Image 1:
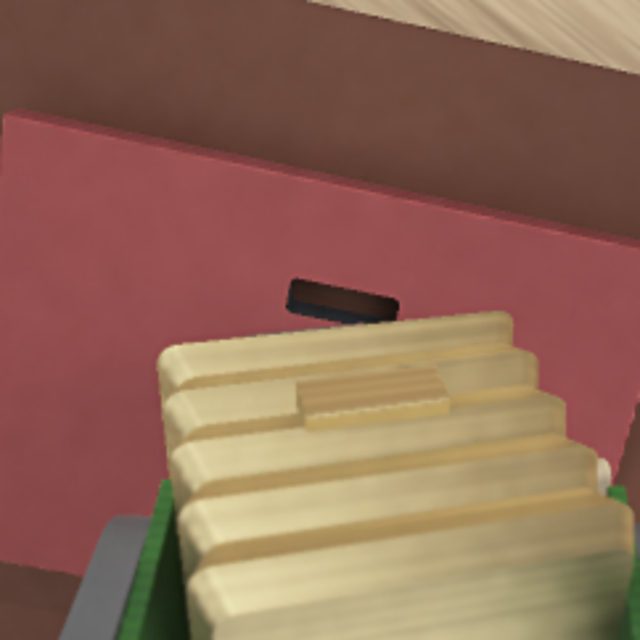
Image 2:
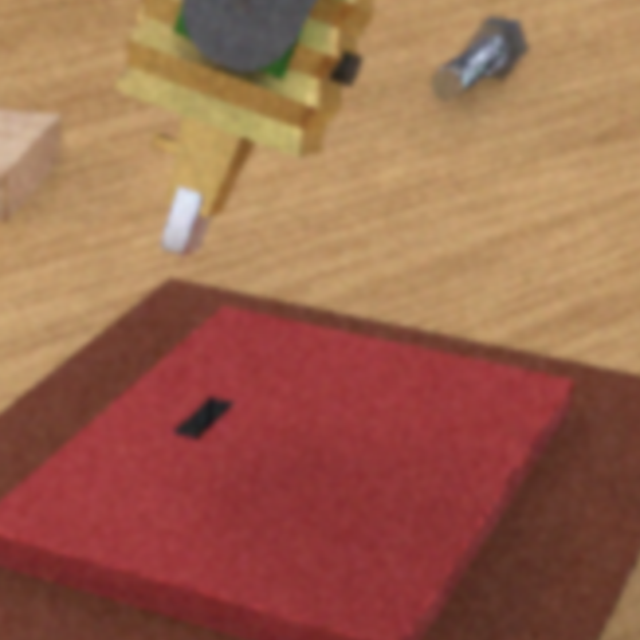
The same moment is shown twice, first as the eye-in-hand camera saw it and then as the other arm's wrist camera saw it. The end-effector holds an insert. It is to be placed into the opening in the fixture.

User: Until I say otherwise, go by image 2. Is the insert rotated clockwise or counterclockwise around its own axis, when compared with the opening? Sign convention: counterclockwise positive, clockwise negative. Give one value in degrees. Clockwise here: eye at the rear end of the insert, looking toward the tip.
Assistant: 11

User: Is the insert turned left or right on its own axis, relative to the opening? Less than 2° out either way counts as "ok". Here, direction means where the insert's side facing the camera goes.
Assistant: Right

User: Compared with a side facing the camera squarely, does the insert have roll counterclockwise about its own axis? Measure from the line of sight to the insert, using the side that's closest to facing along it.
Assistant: No

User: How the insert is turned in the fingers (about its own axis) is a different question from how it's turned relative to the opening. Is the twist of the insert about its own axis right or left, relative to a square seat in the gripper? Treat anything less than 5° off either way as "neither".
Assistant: neither

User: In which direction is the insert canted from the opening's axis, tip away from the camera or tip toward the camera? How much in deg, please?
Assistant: Toward, 13°

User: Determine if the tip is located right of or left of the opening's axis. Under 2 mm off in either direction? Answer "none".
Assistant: Left

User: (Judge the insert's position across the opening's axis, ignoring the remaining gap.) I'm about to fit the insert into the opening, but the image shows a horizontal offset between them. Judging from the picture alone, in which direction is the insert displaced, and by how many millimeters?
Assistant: Left, 5.5 mm.

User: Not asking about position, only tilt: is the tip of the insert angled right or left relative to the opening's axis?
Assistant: Left

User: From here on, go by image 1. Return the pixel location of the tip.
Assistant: (306, 343)

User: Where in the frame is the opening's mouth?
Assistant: (342, 305)

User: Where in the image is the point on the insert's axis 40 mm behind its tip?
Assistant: (384, 579)

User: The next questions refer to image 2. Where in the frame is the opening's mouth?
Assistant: (204, 417)

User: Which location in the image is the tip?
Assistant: (179, 248)

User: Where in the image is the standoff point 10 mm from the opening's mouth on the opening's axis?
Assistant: (206, 366)

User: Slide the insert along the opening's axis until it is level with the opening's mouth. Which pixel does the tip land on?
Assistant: (173, 417)

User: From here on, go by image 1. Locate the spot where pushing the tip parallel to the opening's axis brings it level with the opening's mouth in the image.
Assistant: (331, 271)
